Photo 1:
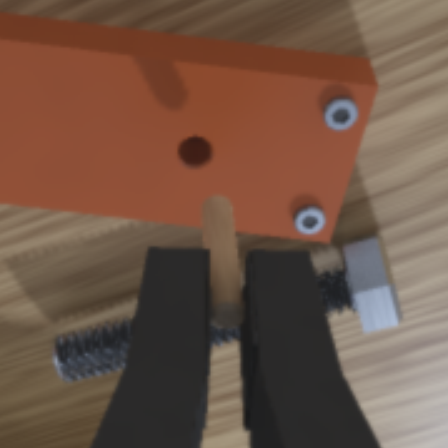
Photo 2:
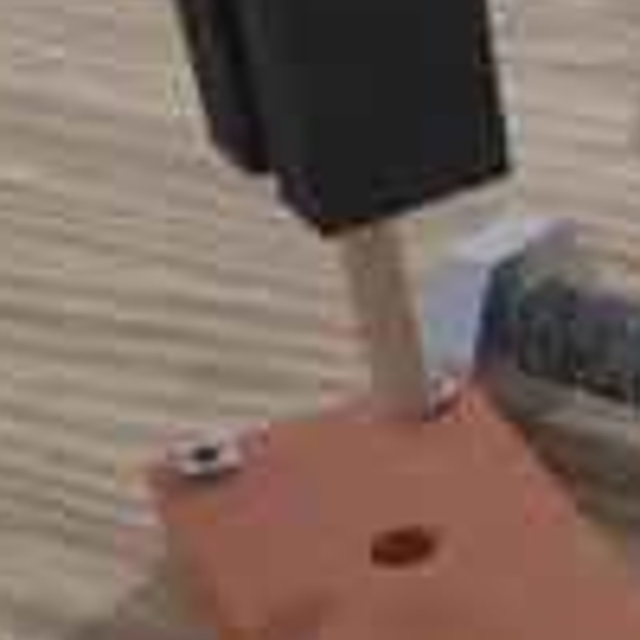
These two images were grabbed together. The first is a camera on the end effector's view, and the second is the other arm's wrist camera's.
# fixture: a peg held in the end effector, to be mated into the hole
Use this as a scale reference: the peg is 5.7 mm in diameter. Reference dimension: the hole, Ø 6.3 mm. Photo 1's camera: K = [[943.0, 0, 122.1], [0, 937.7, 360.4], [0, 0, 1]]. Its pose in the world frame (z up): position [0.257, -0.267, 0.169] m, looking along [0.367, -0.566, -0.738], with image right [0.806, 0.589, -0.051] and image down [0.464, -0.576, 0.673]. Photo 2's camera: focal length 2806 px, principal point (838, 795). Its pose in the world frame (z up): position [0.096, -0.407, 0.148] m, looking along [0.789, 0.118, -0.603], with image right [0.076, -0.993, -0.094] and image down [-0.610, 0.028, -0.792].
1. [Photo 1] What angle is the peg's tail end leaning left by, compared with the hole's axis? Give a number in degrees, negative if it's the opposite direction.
-2
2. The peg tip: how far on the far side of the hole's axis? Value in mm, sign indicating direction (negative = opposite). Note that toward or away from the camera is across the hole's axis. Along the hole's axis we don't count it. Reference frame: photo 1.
5.1
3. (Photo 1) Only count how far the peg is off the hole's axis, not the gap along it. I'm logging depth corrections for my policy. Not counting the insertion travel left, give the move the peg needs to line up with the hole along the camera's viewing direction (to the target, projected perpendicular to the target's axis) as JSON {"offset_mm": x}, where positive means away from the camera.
{"offset_mm": -5.1}
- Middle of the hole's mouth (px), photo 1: (194, 152)
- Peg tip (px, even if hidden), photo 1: (216, 205)
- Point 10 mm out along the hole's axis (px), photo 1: (194, 180)
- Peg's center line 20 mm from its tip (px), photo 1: (222, 271)
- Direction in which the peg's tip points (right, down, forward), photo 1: [0.02, -0.68, 0.74]
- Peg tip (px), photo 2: (408, 412)
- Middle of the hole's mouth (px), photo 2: (401, 545)
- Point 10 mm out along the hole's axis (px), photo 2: (381, 453)
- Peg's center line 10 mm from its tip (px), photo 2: (386, 314)
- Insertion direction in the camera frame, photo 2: [0.09, 0.79, 0.60]
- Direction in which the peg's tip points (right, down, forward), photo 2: [0.11, 0.81, 0.58]
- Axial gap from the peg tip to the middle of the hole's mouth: 10.7 mm
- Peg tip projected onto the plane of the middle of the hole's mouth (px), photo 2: (429, 510)
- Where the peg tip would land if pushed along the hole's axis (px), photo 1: (215, 175)
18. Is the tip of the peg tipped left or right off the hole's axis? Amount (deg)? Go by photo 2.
0°
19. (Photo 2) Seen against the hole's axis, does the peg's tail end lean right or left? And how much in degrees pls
0°
